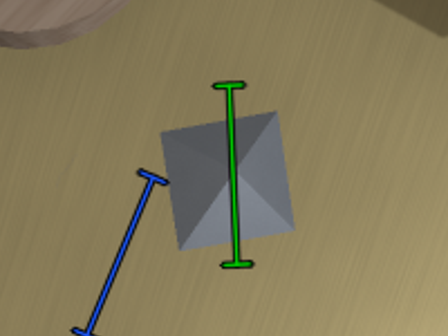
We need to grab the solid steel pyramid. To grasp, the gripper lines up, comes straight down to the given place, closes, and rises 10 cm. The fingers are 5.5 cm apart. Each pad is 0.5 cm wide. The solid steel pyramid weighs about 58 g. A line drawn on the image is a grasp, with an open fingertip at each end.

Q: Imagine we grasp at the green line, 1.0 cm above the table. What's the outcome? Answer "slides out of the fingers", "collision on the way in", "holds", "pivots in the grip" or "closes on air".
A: slides out of the fingers
